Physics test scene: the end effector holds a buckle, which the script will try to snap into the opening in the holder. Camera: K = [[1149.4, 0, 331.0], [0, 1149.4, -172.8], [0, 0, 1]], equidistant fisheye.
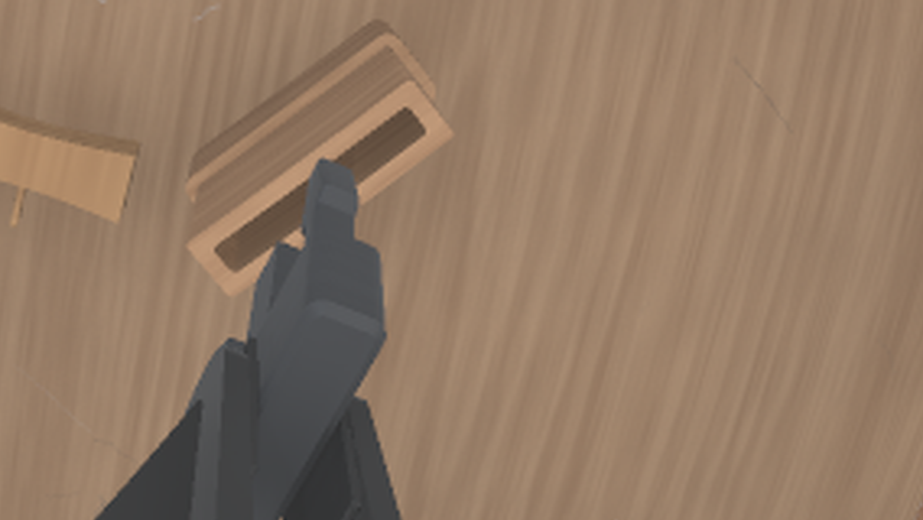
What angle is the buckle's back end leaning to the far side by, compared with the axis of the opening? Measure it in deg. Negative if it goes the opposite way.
5
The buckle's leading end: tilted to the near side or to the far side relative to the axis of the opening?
Near side
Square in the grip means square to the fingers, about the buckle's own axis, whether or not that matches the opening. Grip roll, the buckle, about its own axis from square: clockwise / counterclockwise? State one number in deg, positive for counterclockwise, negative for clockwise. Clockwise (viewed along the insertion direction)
0
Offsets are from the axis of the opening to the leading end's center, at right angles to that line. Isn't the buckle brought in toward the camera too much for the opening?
No
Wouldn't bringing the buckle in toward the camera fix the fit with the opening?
Yes
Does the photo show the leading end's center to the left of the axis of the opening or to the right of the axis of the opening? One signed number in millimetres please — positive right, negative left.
-6.0
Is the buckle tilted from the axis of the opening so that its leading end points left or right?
Right
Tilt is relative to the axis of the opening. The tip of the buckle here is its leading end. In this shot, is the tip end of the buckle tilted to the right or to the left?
It's tilted to the right.
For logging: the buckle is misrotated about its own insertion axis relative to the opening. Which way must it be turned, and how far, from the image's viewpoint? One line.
clockwise 28 degrees
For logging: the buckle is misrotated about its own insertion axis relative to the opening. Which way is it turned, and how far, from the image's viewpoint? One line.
counterclockwise 28 degrees
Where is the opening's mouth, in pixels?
(319, 192)
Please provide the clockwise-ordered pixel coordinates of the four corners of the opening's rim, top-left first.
(211, 248), (407, 104), (428, 132), (233, 274)
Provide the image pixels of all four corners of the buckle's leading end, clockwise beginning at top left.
(319, 155), (354, 171), (250, 369), (217, 356)
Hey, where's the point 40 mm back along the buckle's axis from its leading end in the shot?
(263, 442)
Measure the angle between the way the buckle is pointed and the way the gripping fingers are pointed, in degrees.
6 degrees
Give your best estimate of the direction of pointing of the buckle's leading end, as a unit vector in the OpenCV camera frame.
[0.01, -0.07, 1.00]
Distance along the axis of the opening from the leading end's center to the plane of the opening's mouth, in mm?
24.0 mm
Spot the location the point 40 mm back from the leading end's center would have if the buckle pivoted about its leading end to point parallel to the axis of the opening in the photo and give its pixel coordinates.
(293, 412)
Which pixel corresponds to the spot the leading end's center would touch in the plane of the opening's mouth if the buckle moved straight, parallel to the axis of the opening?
(280, 211)
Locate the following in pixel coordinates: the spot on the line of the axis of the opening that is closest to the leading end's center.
(329, 246)
